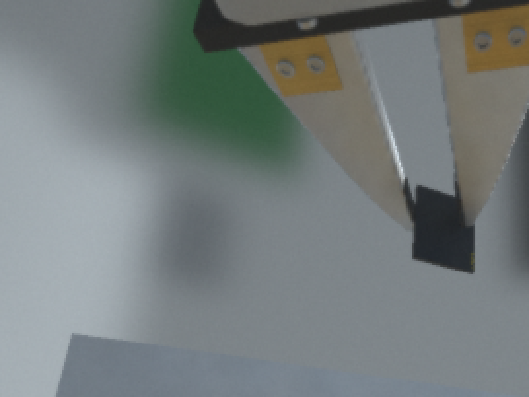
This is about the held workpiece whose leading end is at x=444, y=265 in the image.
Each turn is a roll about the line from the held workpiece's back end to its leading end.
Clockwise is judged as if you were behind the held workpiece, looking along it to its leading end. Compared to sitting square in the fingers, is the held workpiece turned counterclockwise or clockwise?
counterclockwise
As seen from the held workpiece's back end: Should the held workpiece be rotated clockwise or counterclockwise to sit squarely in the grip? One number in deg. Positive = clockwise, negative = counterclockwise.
31
